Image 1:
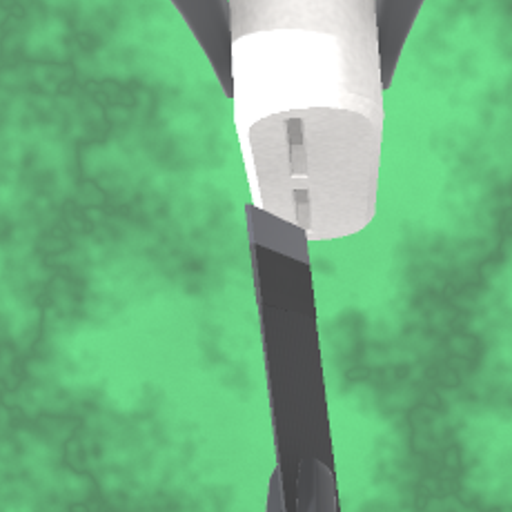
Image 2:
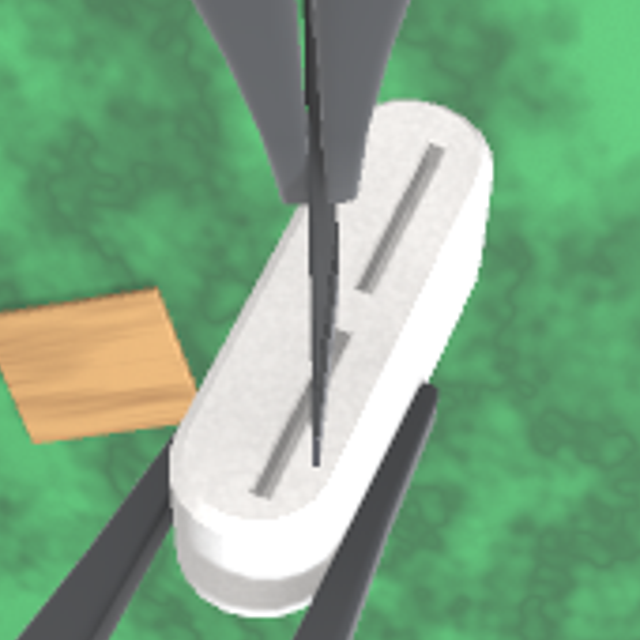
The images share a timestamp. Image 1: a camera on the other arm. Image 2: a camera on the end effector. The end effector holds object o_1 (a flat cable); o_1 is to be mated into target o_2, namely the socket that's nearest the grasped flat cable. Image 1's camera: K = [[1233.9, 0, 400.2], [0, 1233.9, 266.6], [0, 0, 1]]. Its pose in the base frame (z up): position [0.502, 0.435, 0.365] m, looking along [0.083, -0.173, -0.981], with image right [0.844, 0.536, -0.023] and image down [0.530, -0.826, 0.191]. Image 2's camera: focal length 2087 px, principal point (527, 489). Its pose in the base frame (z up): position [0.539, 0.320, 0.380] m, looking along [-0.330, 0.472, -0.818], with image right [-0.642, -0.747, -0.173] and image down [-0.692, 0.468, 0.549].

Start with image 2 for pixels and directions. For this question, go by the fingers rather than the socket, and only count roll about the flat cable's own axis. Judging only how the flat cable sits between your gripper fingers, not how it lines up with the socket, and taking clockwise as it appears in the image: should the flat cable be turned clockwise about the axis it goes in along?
No

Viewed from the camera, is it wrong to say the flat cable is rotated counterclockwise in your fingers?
Yes

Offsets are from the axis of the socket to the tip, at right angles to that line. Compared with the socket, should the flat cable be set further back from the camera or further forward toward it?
Further back

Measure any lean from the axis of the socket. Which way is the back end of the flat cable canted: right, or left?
It's canted left.

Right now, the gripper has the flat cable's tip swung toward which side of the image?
Right

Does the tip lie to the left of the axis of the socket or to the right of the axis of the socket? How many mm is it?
1.8 mm right

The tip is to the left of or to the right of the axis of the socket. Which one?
Right

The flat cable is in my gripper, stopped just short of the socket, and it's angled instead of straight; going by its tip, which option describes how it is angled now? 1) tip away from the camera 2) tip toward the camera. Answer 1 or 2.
2

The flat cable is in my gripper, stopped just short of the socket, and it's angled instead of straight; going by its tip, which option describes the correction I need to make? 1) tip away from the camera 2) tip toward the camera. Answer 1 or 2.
1

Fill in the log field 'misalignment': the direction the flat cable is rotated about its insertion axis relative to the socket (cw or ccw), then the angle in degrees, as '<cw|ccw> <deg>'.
ccw 18

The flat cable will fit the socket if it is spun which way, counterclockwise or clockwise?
clockwise

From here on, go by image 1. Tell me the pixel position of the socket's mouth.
(296, 150)

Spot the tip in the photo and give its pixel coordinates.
(277, 218)

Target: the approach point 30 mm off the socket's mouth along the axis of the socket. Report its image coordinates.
(313, 428)

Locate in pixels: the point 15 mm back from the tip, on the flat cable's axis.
(294, 359)

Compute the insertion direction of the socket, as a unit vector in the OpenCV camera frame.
[-0.08, -0.97, 0.25]

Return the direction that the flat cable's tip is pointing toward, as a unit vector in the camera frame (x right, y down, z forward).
[-0.14, -0.98, 0.16]

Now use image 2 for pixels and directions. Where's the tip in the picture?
(325, 381)

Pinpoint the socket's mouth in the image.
(303, 409)

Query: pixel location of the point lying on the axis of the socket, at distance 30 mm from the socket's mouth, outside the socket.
(306, 198)

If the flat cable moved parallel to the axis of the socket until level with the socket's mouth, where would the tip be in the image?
(324, 430)

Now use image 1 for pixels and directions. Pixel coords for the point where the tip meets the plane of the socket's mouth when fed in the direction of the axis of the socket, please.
(273, 147)

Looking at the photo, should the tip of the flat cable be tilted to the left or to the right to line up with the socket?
To the right.

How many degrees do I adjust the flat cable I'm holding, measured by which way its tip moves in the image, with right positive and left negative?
4°
